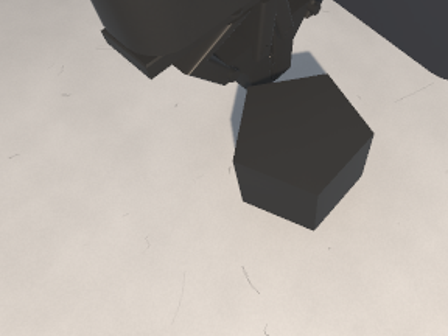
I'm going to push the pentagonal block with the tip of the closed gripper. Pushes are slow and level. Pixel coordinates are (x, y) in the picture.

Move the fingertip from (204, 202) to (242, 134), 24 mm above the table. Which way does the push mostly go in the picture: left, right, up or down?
up

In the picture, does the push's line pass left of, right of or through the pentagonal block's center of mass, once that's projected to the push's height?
Left of it

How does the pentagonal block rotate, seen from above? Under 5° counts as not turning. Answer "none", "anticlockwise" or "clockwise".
clockwise
